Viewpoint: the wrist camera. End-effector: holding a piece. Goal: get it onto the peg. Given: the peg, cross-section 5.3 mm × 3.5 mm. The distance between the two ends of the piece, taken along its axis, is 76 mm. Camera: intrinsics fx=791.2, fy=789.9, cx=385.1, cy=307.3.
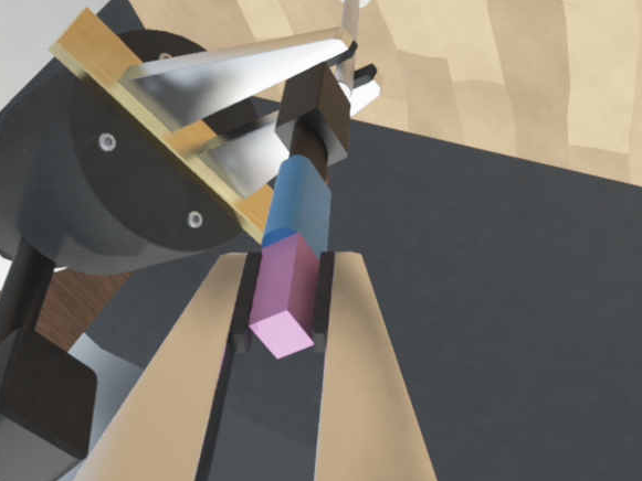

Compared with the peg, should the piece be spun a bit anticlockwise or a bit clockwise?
anticlockwise
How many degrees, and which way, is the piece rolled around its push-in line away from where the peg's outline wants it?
13° clockwise.
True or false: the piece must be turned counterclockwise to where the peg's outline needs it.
True
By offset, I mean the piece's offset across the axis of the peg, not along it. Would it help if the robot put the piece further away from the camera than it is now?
Yes
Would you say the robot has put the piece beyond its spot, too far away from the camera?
No
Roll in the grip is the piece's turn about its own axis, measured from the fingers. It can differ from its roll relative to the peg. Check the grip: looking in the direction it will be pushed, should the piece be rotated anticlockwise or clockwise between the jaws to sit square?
It should be rotated clockwise between the jaws.
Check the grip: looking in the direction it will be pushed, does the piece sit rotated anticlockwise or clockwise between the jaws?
It sits rotated anticlockwise between the jaws.
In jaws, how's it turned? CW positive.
-27°
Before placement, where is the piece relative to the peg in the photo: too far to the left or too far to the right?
It's too far to the left.
